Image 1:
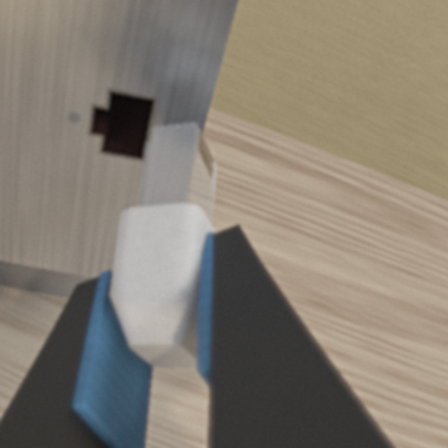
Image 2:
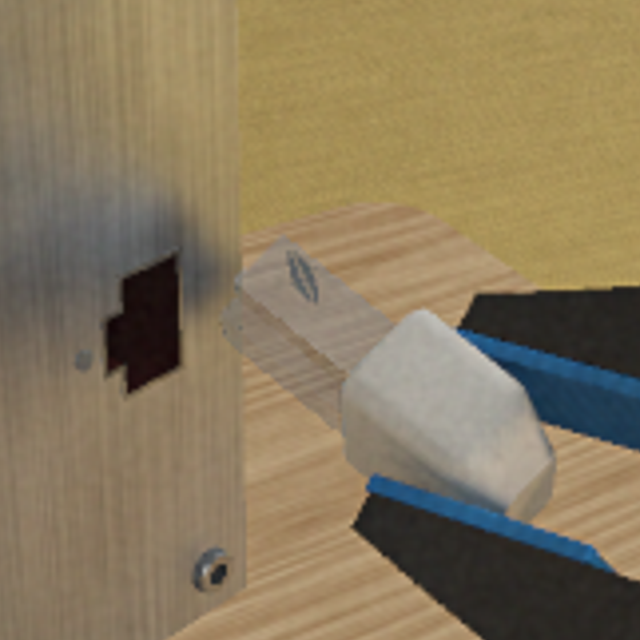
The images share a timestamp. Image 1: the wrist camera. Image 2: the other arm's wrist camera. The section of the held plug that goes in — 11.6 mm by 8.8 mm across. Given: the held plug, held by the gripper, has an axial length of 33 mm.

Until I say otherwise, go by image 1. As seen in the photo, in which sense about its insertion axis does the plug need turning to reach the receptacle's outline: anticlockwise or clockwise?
clockwise
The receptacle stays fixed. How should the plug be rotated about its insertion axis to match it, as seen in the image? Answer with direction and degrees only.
clockwise 26 degrees
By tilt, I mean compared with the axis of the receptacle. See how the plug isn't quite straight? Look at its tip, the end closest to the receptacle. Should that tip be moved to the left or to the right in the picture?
Right
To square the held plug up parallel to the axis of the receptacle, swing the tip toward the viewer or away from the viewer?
away
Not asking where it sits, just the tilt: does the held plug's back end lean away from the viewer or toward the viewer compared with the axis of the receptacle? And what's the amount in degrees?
away, 20°
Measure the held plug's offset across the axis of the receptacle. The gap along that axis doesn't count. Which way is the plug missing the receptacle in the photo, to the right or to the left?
It's missing it to the right.
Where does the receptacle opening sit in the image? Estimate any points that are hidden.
(127, 126)
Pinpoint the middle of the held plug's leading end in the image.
(186, 145)
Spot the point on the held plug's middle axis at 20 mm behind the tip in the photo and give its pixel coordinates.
(174, 266)
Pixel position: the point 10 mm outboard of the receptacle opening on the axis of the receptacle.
(117, 164)
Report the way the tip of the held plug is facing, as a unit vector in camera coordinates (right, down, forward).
[0.06, -0.91, 0.41]
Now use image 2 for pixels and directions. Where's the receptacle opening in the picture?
(151, 324)
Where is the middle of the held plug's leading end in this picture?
(261, 286)
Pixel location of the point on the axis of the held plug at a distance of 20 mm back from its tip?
(422, 416)
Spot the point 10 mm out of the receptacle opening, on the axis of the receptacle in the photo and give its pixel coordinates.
(231, 362)
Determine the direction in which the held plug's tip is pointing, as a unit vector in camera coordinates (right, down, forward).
[-0.76, -0.62, 0.19]
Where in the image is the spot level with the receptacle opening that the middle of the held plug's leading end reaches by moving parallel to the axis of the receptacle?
(223, 269)
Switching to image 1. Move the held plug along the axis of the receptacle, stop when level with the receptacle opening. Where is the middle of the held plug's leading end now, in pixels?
(188, 128)
